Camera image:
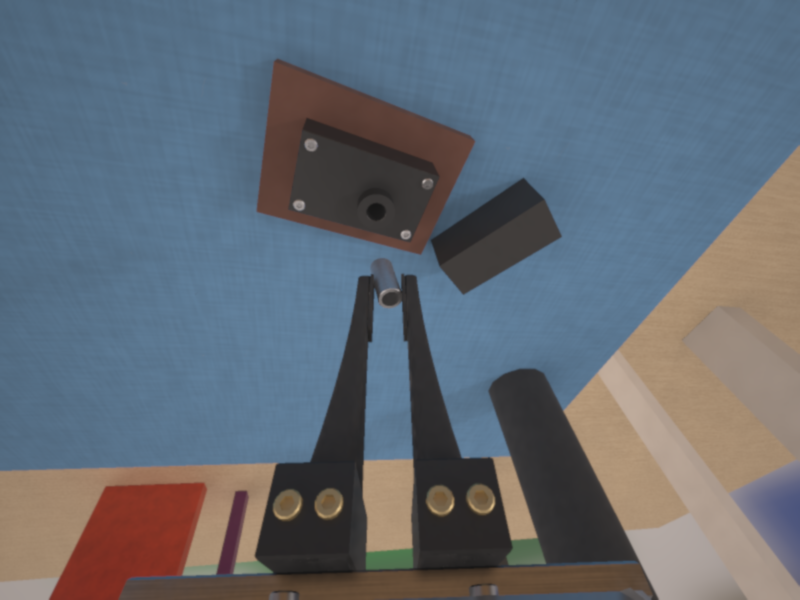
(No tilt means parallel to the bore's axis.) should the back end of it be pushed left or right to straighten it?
left
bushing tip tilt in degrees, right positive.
-5.9
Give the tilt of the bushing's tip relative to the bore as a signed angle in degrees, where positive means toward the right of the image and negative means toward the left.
-5.9°
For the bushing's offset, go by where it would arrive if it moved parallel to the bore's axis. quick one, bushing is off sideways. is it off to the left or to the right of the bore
to the left
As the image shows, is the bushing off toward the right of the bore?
No
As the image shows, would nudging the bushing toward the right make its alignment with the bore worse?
No
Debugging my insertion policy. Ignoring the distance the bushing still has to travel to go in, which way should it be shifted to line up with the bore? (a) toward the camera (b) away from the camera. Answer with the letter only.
a
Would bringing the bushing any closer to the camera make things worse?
No
